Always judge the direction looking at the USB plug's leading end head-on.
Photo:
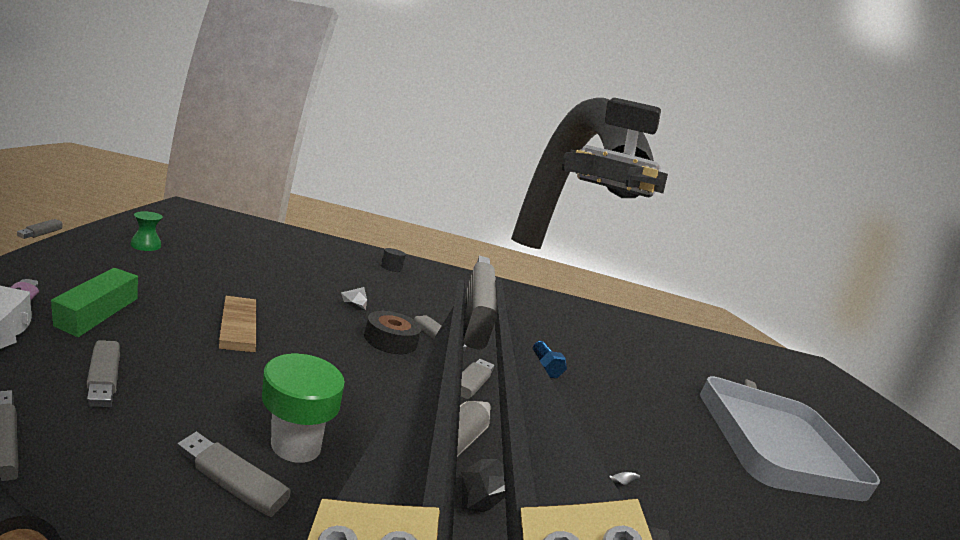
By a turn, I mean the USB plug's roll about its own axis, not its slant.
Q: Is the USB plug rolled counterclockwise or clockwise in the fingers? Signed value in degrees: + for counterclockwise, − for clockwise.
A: 17
